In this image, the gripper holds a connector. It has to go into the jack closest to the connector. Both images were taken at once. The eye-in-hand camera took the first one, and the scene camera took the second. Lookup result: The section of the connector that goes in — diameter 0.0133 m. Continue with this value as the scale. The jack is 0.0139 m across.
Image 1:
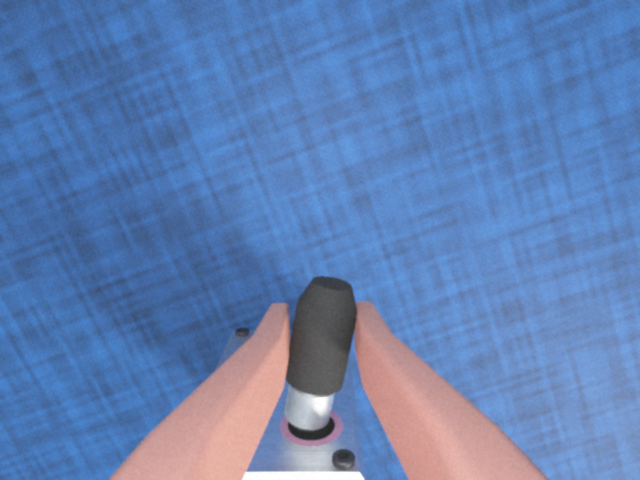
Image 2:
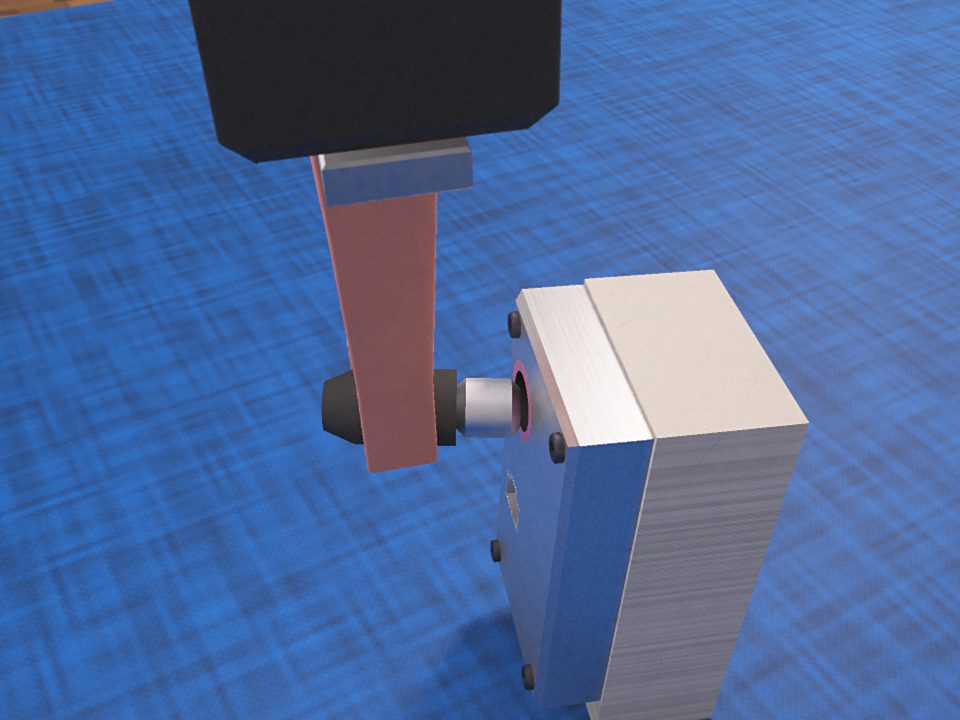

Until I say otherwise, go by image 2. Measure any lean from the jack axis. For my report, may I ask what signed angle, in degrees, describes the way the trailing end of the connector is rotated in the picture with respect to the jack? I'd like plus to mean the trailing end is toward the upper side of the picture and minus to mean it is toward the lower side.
+6°
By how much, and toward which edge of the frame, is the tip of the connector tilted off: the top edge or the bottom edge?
6° toward the bottom edge
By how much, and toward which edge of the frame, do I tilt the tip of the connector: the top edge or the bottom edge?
6° toward the top edge
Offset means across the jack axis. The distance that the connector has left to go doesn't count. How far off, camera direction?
0.9 mm too close to the camera.
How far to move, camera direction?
0.9 mm away from the camera.
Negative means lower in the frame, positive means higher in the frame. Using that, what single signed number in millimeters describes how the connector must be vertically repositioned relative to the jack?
+1.5 mm
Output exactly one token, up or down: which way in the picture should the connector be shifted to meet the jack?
up
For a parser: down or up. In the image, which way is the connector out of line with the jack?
down
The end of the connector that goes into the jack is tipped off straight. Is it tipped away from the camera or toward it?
toward
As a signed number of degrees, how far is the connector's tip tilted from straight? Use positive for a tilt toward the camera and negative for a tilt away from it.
+8°
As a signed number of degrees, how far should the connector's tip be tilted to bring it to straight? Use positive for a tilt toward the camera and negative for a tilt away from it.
-8°
